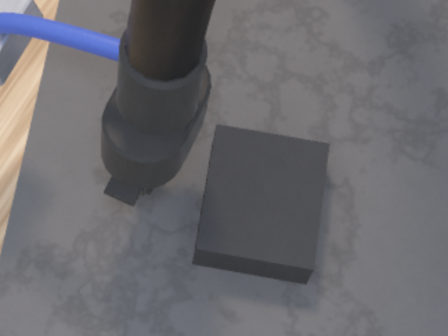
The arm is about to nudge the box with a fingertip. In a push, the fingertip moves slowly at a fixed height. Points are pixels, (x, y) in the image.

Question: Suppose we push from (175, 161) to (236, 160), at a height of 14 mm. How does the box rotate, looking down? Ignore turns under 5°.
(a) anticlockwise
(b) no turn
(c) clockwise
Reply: c
